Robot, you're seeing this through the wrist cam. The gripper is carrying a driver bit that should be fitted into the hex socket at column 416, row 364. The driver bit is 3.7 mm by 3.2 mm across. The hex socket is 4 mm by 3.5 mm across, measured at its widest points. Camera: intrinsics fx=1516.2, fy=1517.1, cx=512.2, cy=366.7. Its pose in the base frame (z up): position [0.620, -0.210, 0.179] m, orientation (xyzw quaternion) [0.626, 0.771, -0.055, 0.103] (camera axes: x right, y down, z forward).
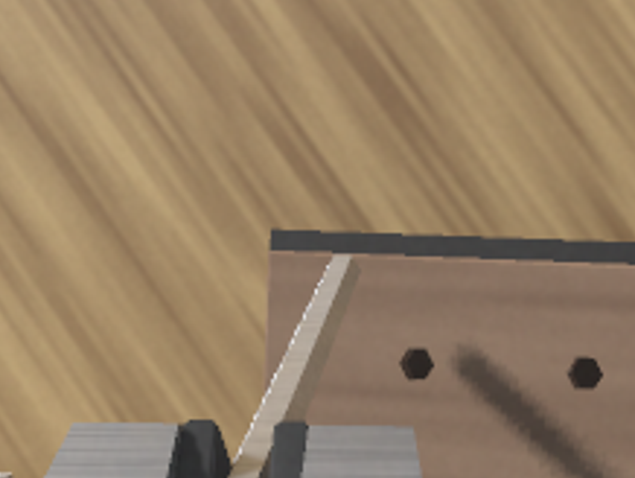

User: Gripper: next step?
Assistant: Tilt the driver bit's rear end 14° up in the image and 13° farther from the camera, pivoting on its tip. Move the driver bit 10.4 mm down in the image and 5.1 mm closer to the camera. Then guide it straight in.

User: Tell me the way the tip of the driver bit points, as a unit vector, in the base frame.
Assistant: [-0.19, -0.28, -0.94]

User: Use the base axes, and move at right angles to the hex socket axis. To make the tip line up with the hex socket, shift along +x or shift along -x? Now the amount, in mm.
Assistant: 8.8 mm +x

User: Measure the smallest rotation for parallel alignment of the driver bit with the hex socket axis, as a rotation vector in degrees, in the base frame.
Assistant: [16, -11, 0]
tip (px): (343, 270)
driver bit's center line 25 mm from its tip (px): (316, 332)
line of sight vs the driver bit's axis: 14°
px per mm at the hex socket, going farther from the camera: 8.8
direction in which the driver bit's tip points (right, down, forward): [-0.01, -0.28, 0.96]
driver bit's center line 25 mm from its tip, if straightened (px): (248, 265)
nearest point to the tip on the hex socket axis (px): (394, 367)
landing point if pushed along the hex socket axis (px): (368, 271)
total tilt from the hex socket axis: 20°
